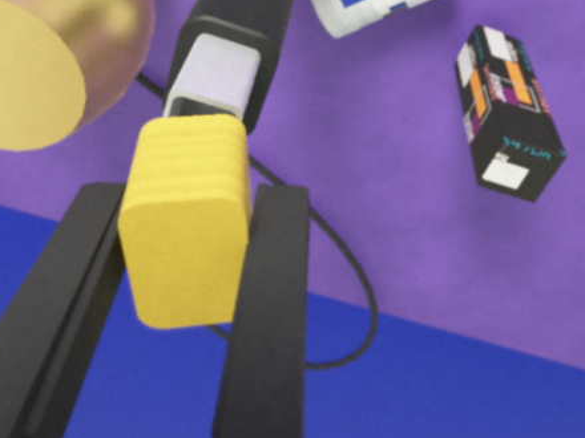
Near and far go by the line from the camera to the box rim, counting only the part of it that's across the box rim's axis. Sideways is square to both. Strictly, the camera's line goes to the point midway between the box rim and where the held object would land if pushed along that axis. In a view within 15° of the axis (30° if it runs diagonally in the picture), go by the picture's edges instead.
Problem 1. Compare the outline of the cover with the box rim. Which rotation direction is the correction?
Clockwise
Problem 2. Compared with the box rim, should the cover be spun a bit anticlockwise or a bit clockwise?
clockwise
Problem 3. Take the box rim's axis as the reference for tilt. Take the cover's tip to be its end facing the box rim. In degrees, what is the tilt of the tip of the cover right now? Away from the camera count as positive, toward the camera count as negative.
+5°
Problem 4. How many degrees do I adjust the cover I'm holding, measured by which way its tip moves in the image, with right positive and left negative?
8°
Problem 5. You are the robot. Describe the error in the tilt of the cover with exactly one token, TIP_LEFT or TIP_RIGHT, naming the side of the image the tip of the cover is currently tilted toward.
TIP_LEFT
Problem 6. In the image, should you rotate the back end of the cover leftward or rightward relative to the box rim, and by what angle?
Leftward, 8°
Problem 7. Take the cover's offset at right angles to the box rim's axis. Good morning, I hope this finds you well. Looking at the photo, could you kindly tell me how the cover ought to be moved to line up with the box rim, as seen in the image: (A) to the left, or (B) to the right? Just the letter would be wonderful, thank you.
A
